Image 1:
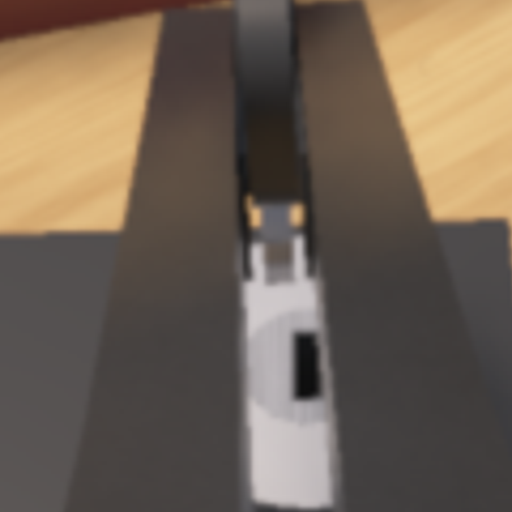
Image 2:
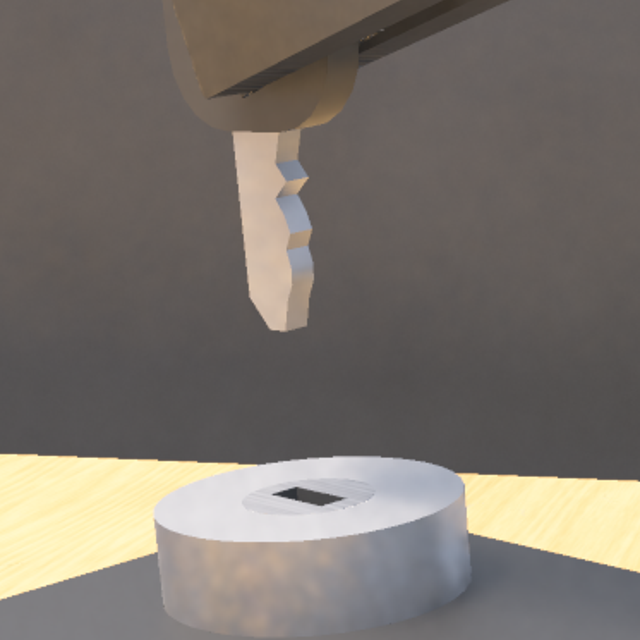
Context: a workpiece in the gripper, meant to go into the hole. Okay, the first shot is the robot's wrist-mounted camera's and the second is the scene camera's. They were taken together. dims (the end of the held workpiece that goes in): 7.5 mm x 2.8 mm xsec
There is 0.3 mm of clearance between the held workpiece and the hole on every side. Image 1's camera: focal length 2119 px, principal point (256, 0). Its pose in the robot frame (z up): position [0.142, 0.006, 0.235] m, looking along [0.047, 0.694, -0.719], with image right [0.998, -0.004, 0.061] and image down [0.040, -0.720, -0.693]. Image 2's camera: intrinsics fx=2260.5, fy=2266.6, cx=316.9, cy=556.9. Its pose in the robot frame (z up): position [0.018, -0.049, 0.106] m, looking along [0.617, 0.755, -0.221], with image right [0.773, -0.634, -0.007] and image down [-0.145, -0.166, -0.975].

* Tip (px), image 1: (279, 274)
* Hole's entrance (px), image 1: (309, 365)
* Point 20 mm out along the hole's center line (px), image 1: (303, 240)
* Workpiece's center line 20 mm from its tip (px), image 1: (270, 130)
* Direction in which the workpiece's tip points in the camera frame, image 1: [0.05, 0.70, 0.71]
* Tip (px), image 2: (288, 327)
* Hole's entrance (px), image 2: (308, 496)
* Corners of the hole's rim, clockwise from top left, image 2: (270, 494), (296, 487), (347, 498), (321, 506)
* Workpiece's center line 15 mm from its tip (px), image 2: (272, 172)
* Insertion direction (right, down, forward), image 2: [0.09, 0.95, 0.28]
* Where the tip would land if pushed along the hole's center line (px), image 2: (305, 505)
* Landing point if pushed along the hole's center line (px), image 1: (286, 384)
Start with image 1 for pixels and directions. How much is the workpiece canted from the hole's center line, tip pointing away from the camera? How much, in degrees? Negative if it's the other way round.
-1
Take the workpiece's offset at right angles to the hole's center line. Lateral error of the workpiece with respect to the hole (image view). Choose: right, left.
Left
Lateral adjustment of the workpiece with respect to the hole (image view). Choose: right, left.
Right
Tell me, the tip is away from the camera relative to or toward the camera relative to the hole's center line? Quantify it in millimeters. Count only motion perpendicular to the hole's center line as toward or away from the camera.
Toward, 2.2 mm
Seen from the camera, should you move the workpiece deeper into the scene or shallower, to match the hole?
Deeper
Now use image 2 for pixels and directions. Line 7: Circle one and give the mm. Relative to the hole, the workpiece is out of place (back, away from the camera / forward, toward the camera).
Forward, toward the camera, 3.2 mm
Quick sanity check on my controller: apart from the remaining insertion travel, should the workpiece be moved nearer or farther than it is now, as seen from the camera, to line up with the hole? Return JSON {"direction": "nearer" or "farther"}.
{"direction": "farther"}
